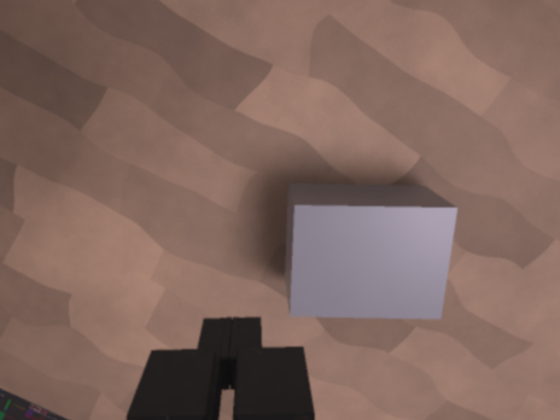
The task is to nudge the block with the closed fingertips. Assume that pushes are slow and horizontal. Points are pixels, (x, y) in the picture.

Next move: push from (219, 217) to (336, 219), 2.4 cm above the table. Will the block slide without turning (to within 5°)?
No.
